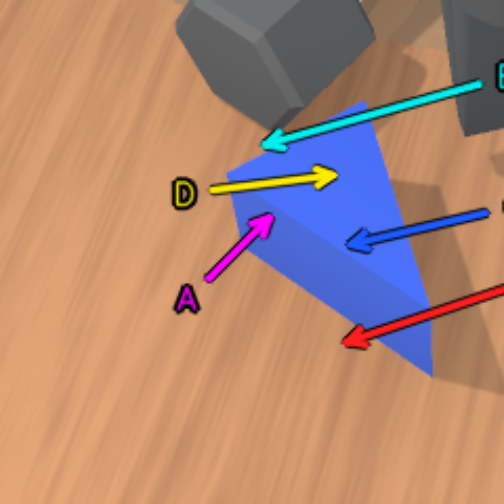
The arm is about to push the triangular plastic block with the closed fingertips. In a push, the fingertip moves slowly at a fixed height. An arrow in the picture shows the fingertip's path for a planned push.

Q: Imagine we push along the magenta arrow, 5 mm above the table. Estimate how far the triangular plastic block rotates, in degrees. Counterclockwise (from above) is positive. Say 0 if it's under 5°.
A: -30
